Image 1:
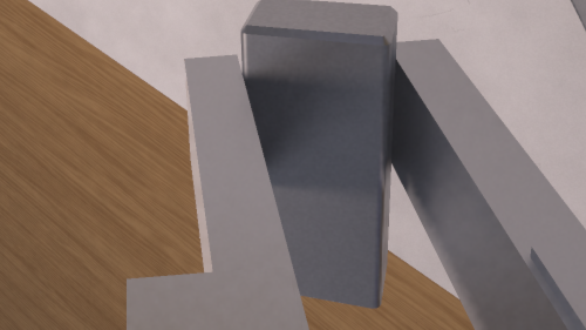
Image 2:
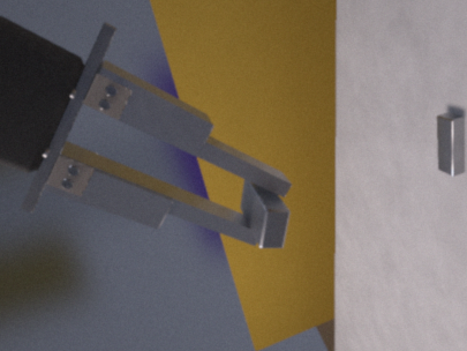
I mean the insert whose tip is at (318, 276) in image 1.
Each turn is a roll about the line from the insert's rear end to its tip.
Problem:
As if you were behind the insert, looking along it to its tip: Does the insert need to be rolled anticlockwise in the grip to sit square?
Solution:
yes

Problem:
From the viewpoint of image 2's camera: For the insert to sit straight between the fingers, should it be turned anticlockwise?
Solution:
no

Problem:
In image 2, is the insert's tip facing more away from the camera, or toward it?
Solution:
toward
